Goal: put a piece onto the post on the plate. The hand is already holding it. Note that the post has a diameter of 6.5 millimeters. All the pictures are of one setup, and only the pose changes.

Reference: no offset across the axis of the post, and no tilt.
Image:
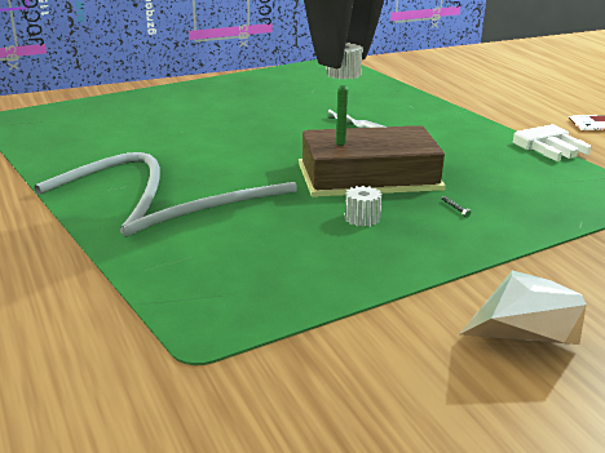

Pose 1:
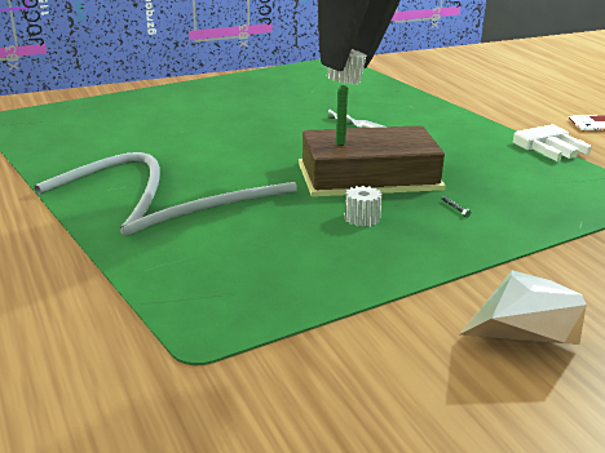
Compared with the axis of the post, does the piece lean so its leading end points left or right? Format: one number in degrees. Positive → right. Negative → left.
-10
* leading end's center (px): (343, 78)
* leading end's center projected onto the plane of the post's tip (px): (343, 84)

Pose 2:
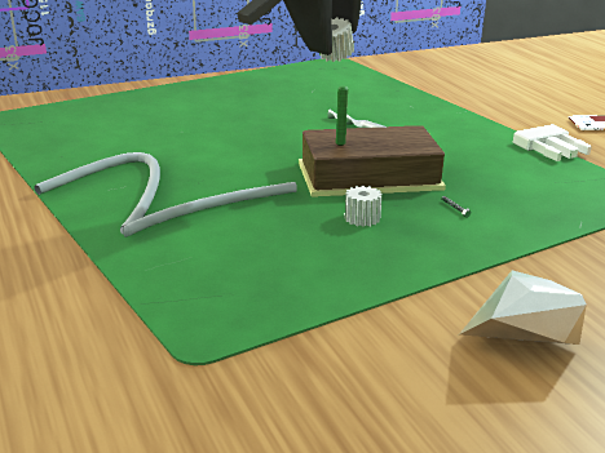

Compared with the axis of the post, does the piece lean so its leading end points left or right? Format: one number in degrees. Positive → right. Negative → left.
10

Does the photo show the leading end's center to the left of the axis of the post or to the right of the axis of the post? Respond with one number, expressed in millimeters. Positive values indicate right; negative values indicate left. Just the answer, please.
-4.6
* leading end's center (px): (337, 51)
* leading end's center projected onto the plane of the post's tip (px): (335, 86)

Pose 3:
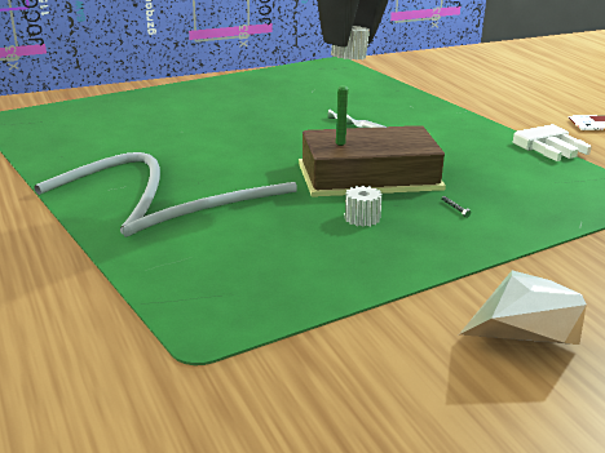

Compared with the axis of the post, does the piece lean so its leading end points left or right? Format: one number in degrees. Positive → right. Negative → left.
-4

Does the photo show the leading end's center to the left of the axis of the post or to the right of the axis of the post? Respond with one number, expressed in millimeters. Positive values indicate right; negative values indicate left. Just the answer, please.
2.3
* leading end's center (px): (348, 56)
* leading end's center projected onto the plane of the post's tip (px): (346, 87)

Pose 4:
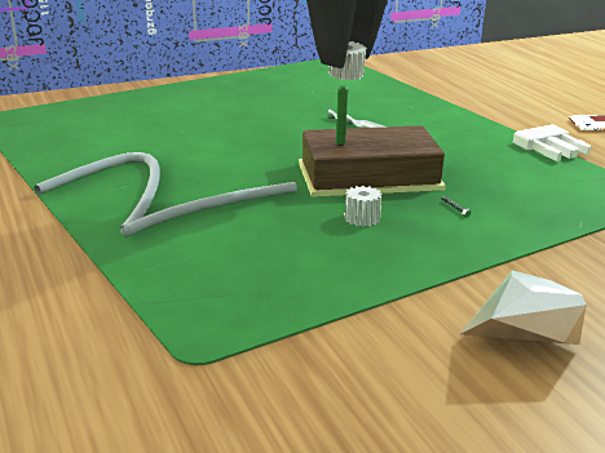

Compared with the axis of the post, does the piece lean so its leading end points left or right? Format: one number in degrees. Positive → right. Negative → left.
-3

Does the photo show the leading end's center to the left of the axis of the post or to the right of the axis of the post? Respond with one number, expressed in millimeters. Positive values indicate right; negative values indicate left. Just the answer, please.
1.3
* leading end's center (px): (345, 73)
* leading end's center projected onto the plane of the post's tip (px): (345, 86)

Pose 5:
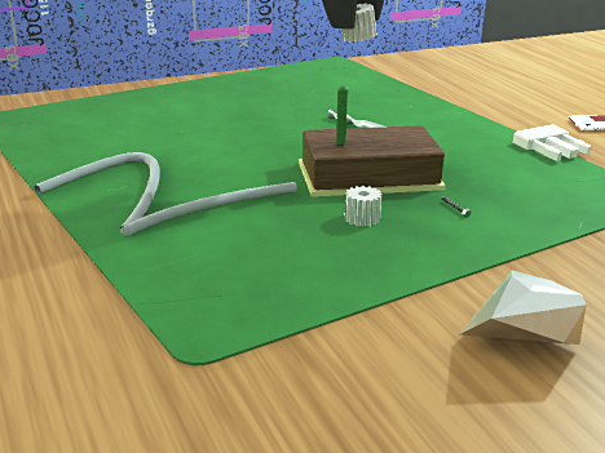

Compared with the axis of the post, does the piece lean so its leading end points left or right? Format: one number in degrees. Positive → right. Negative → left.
11

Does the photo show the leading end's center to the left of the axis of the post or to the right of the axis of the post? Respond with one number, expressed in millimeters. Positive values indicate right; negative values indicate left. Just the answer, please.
8.6
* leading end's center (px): (359, 36)
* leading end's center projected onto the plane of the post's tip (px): (357, 79)

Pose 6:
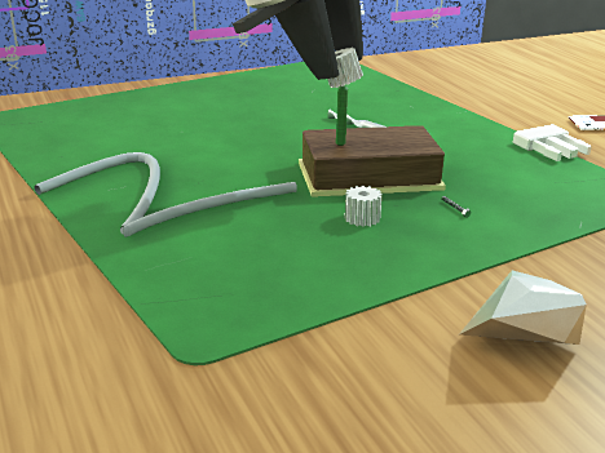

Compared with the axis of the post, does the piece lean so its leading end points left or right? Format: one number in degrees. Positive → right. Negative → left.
21

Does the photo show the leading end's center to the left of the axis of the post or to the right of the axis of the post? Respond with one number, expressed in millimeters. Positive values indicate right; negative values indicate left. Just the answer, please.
1.9
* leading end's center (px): (346, 80)
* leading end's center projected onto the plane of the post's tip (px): (346, 88)
